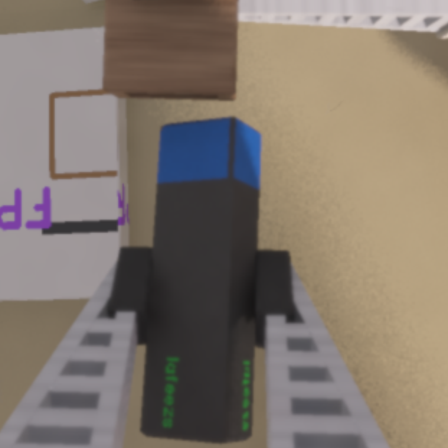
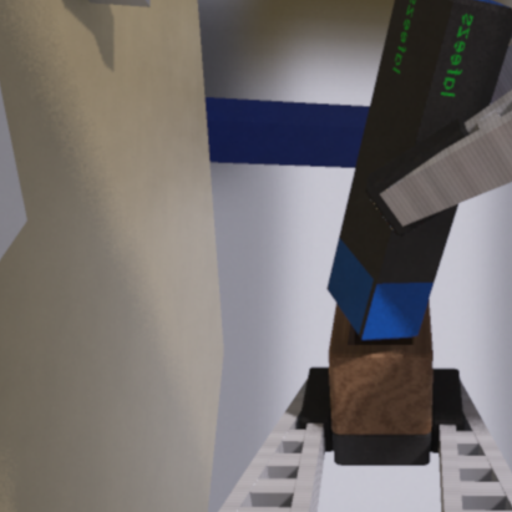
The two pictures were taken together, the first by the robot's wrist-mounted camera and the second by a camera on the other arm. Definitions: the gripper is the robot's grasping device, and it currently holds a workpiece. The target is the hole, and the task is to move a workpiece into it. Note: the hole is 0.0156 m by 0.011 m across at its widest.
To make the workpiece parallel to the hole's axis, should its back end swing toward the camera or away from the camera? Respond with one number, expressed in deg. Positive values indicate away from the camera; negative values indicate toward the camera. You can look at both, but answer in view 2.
0
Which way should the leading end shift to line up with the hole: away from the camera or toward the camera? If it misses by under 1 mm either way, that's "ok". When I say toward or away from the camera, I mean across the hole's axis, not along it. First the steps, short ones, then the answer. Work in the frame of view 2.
View 2: leading end at [369, 315], hole at [382, 319]
View 1: leading end at [211, 126], hole at [172, 96]
Let g be the gap along the axis, d the offset away from view 2's camera, and s the offset to the right in view 2
s ≈ -2.0 mm
In view 2 it looks 0.7 mm out along the axis: 0.85 g + 0.53 d + 0.01 s = 0.7
In view 1 it looks 6.9 mm across the axis (right is positive): -0.99 d - 0.12 s = 6.9
Solving: g = 5.0 mm, d = -6.7 mm
Final answer: Away
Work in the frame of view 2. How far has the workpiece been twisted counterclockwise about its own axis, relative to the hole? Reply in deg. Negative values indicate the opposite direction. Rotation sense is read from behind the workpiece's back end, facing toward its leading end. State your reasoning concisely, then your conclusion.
Across its leading end, its midline runs from [346, 316] to [392, 314]
Matched to the hole, that would run from [344, 310] to [394, 321]
So it's rolled about 27° counterclockwise
Final answer: 27
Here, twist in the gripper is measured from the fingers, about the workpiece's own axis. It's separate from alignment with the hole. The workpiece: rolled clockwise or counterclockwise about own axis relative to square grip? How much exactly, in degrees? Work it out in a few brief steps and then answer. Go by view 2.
Across its leading end, its midline runs from [346, 316] to [392, 314]
Square in the fingers, that would run from [344, 310] to [394, 321]
So it's rolled about 27° counterclockwise
Final answer: Counterclockwise, 27°
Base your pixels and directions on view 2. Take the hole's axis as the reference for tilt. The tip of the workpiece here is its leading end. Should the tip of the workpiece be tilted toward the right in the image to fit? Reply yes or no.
yes
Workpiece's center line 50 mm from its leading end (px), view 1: [196, 435]
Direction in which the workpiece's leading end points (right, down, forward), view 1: [0.04, -0.96, 0.28]
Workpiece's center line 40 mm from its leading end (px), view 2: [436, 70]
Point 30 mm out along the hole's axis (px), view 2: [379, 153]
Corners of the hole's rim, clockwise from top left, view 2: [353, 297], [412, 297], [414, 344], [347, 344]
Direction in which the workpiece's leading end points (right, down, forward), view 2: [-0.24, 0.86, 0.44]
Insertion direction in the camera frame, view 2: [0.00, 0.89, 0.47]
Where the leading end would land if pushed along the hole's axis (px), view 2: [370, 341]
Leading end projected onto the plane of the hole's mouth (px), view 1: [212, 97]
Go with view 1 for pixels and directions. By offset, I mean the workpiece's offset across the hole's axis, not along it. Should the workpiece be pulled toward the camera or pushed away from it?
pulled
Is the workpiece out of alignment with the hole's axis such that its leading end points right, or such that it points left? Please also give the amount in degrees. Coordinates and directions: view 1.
Right, 2°
